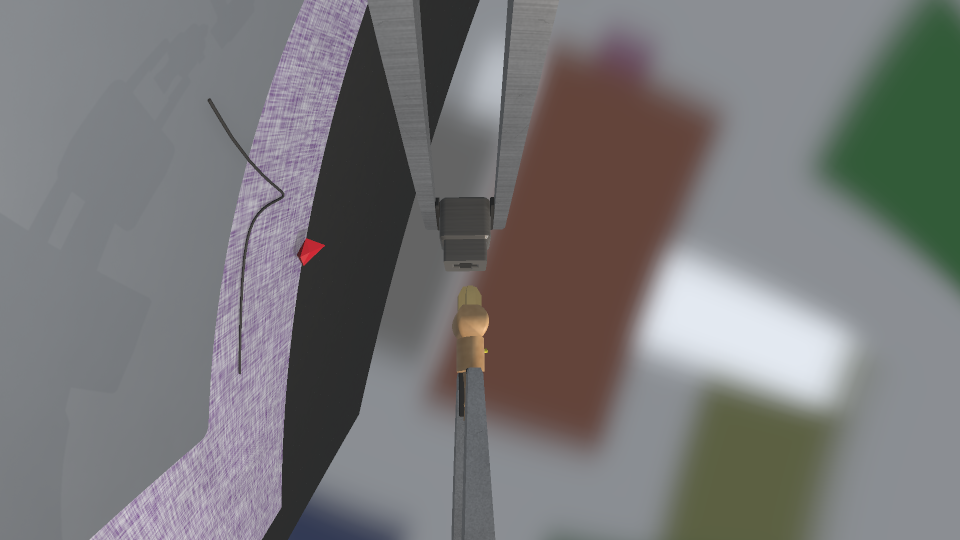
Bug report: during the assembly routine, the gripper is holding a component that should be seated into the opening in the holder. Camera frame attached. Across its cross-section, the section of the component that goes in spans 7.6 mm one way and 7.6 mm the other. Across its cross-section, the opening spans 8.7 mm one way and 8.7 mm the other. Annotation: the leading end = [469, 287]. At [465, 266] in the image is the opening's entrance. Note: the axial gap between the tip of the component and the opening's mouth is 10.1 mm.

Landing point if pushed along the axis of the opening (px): [468, 258]
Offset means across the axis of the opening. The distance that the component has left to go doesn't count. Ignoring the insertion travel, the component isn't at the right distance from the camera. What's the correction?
Move it farther from the camera.
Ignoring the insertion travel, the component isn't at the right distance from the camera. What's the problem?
It's too close to the camera.
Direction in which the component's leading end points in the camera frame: [-0.02, -0.96, 0.28]
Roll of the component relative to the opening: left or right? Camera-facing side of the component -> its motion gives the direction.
Right
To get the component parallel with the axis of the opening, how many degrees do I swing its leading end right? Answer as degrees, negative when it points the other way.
0
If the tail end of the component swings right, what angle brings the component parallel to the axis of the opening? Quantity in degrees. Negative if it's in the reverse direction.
0
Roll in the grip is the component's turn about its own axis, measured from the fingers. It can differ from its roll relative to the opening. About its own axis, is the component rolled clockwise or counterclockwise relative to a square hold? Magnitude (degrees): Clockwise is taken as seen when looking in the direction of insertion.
0 deg
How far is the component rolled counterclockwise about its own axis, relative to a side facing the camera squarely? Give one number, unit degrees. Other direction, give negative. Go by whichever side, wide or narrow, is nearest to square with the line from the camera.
-8
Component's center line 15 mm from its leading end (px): [469, 331]
